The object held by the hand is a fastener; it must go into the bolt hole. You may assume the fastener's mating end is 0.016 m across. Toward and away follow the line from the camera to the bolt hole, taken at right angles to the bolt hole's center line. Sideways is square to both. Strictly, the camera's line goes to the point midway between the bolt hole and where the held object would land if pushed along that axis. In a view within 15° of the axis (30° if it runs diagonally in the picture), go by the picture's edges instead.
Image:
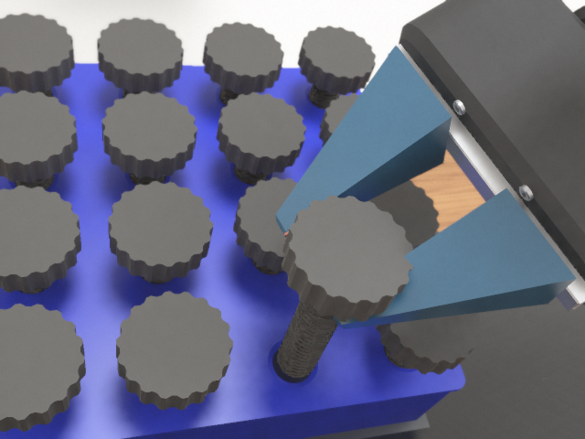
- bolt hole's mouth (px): [293, 362]
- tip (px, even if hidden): [295, 359]
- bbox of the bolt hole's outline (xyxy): [272, 342, 313, 382]
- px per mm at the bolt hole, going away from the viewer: 2.3
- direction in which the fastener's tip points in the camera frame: [-0.20, 0.59, 0.78]
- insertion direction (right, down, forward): [-0.21, 0.56, 0.80]
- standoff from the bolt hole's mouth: 1.7 mm
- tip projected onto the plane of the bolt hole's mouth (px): [295, 361]
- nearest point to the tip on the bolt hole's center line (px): [294, 360]
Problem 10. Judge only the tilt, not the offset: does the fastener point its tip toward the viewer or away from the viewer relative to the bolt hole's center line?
toward
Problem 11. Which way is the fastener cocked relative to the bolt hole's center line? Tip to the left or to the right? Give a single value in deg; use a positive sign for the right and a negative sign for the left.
1
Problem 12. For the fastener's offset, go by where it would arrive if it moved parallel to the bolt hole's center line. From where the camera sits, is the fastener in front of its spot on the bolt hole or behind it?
behind
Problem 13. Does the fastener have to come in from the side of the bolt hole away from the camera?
Yes
